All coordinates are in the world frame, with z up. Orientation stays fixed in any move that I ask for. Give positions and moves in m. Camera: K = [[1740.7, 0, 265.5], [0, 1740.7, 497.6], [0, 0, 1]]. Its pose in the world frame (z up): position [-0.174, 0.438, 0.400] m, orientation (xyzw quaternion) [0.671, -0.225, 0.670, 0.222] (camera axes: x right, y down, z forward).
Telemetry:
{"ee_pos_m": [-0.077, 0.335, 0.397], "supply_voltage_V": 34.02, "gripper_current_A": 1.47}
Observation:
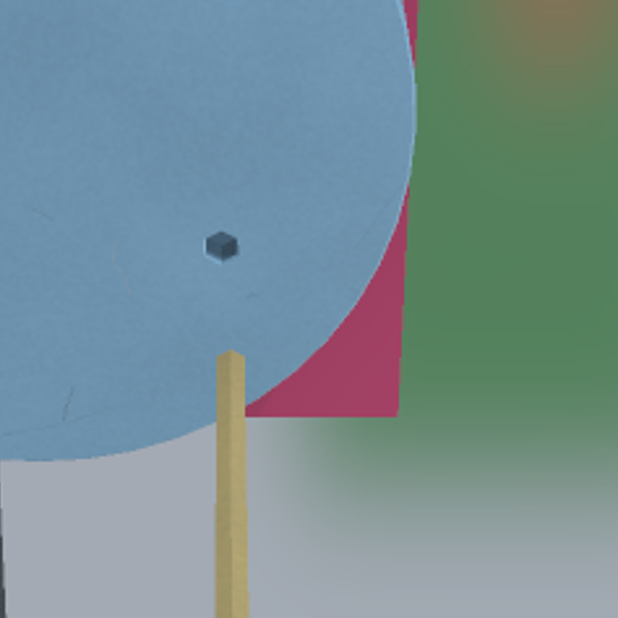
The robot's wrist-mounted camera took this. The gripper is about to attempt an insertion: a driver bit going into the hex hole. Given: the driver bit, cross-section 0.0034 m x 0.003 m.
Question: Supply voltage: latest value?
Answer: 34.02 V

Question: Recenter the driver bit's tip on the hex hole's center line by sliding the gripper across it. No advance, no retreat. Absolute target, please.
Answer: [-0.077, 0.340, 0.396]

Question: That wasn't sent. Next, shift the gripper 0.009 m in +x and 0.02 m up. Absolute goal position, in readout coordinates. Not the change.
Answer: [-0.068, 0.335, 0.417]
